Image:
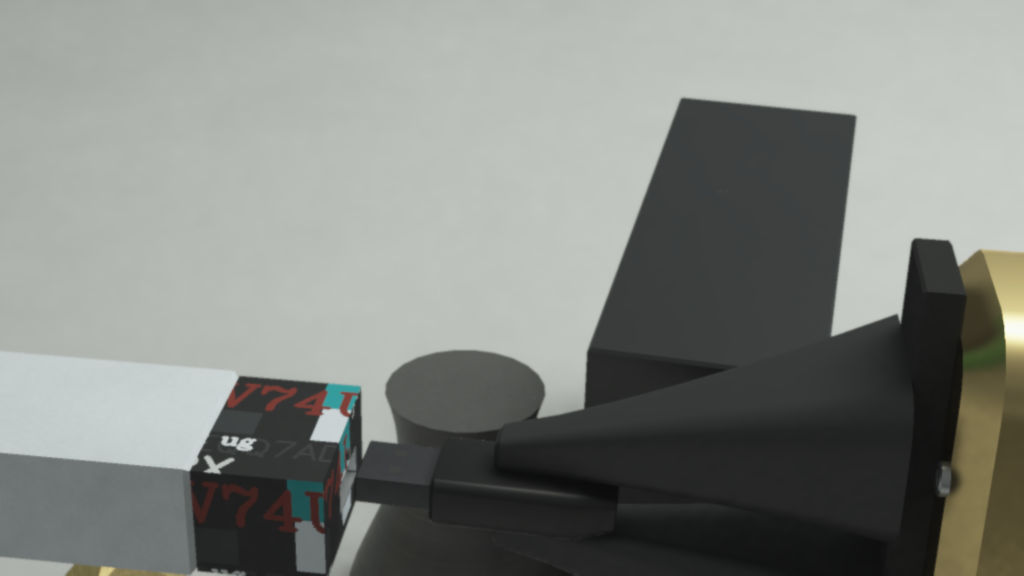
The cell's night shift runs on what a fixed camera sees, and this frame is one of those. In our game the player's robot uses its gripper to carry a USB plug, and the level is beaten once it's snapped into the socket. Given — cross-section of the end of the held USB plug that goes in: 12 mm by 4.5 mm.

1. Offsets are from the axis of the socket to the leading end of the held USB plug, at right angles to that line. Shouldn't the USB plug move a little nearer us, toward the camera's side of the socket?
No

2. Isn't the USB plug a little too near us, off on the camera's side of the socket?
Yes

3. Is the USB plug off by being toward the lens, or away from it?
Toward the lens, 11.1 mm.

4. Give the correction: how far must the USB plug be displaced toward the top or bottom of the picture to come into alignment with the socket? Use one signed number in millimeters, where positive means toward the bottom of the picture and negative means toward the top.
+1.8 mm
